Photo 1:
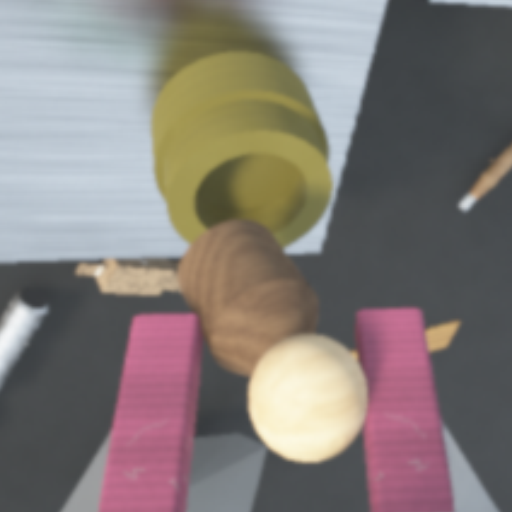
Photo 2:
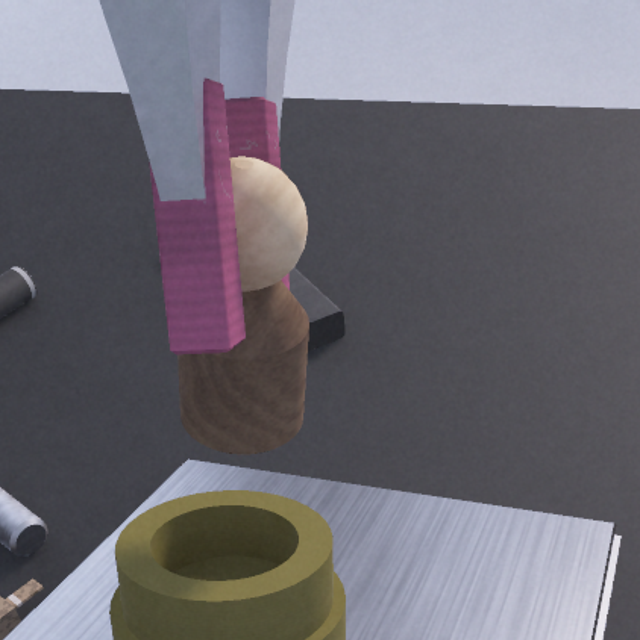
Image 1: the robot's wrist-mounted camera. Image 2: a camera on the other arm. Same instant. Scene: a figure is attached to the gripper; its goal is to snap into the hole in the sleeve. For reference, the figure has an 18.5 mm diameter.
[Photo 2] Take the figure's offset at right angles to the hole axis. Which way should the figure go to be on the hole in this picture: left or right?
left
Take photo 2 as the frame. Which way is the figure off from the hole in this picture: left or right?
right
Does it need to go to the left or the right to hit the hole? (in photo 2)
left
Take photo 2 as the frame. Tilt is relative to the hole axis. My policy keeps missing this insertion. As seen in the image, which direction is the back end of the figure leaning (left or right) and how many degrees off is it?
Right, 2.6 degrees
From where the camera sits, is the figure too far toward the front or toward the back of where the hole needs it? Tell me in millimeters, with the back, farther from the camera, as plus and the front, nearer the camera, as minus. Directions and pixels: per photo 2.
+6 mm
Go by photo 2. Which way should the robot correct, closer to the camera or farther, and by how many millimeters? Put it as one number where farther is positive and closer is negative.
-6 mm
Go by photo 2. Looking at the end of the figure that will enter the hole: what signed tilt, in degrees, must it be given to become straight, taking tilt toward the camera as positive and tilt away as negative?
15.2°
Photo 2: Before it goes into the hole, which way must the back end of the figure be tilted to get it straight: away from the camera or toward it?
The back end must be tilted 15.2° away from the camera.
